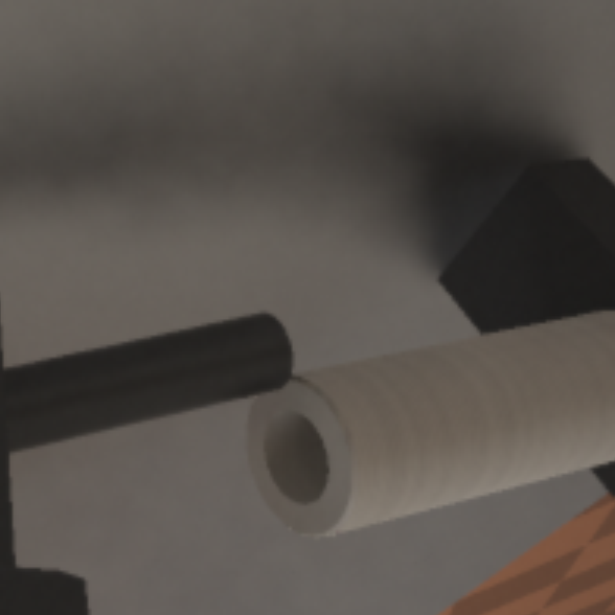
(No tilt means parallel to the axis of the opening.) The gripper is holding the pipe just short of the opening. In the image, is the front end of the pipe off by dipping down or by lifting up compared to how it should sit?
up
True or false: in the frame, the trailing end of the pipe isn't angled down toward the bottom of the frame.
False
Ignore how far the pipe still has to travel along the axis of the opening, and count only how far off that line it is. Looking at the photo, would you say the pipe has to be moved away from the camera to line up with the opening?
Yes
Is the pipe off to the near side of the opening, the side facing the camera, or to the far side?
near
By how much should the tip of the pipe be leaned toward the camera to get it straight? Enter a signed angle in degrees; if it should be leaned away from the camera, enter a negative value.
-4°
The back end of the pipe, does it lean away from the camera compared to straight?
Yes
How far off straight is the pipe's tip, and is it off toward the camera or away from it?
4°, toward the camera
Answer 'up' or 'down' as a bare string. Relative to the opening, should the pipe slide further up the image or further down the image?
down
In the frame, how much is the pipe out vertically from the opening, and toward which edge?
10.6 mm, toward the top edge
